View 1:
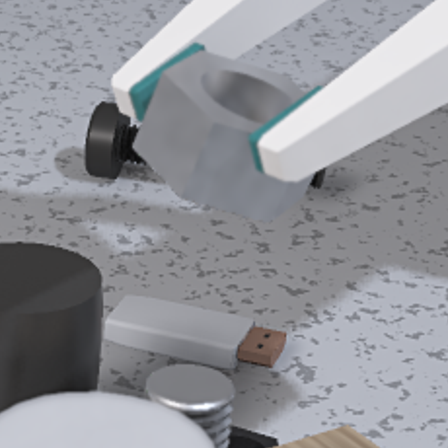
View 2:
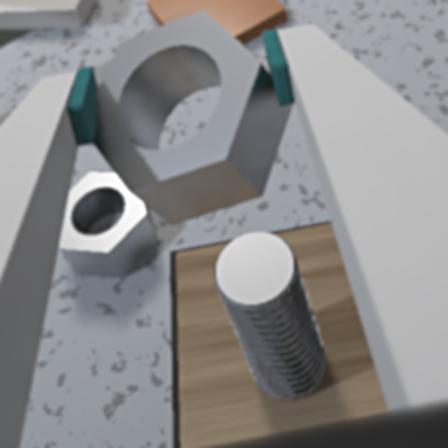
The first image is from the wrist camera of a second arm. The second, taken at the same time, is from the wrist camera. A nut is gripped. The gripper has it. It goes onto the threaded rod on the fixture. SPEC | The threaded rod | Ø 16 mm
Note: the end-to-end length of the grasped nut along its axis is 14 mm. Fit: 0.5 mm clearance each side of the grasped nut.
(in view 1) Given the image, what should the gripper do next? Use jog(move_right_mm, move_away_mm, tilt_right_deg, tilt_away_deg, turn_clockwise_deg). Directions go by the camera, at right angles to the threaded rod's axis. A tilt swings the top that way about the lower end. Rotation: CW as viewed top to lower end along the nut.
jog(-0.6, -0.9, -17, 3, 0)
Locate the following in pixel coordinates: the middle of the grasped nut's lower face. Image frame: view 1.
[217, 173]
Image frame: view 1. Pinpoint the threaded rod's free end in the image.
[190, 384]
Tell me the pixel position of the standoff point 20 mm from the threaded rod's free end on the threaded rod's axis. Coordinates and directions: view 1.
[202, 279]
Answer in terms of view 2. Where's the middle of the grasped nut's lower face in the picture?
[207, 135]
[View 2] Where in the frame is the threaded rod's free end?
[254, 267]
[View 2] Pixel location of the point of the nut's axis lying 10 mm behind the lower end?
[179, 106]
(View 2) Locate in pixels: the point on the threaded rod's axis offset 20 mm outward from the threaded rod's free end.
[230, 201]
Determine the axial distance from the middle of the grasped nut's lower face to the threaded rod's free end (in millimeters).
38.4 mm
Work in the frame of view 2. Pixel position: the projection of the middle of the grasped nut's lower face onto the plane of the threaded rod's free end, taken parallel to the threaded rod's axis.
[256, 271]
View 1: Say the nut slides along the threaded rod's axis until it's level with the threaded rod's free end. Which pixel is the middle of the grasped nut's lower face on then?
[193, 382]
